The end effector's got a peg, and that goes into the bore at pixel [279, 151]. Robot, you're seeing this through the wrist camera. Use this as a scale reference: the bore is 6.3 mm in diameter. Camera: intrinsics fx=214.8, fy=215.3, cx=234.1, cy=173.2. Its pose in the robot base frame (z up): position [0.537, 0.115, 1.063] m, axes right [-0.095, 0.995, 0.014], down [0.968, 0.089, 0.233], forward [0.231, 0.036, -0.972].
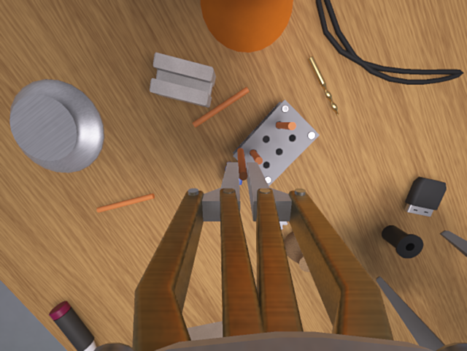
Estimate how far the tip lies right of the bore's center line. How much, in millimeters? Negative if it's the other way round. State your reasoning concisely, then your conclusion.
Tip at (240, 151), bore at (279, 151)
Gap along the axis ≈ 7.6 mm
Pushed straight in, it lands at (240, 149)
Its miss has a component of 39.1 px left
Scale that way ≈ 1.11 px/mm
Offset = 39.1 / 1.11 = 35.2 mm
=> -35.2

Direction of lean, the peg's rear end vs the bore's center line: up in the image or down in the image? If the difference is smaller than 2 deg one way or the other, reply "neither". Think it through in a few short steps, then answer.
Tip at (240, 151)
50 mm back along its center line: (242, 170)
If it were straight, that would be at (243, 161)
The difference has a component of 9.2 px down in the image
At about 1.52 px/mm, that's 9.2 / 1.52 = 6.1 mm
Its rear end leans asin(6.1 / 50) = 7° that way, so its tip points up in the image
=> Down

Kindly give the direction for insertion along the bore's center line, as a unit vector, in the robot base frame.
[0.00, 0.00, -1.00]

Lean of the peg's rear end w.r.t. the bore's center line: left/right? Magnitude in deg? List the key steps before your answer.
Tip at (240, 151)
50 mm back along its center line: (242, 170)
If it were straight, that would be at (243, 161)
The difference has a component of 1.1 px left
At about 1.55 px/mm, that's 1.1 / 1.55 = 0.7 mm
Its rear end leans asin(0.7 / 50) = 1° that way, so its tip points right
=> 1 deg left

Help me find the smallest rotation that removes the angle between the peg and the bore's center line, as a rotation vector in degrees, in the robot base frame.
[0, -7, 0]

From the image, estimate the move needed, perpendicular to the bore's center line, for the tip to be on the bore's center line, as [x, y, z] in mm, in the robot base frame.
[-1.6, 35.4, 0.0]

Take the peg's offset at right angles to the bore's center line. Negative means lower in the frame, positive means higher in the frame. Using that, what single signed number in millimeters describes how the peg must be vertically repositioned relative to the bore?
-1.8 mm

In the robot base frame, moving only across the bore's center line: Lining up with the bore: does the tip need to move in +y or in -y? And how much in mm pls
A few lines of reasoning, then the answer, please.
Move right ≈ 35.4 mm, along [-0.09, 1.00, 0.00]
Move down in the image ≈ 1.8 mm, along [1.00, 0.09, 0.00]
y: 35.4 × 1.0 + 1.8 × 0.09 = 35.6 mm
=> 35.6 mm +y
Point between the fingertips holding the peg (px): (242, 169)
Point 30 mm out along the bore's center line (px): (287, 157)
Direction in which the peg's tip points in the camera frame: [0.00, -0.35, 0.94]
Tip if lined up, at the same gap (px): (281, 152)
